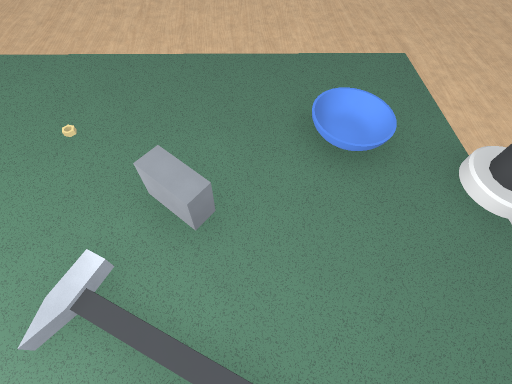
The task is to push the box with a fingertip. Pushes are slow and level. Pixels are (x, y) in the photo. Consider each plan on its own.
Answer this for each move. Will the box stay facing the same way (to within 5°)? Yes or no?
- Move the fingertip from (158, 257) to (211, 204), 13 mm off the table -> No
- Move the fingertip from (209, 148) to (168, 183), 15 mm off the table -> No
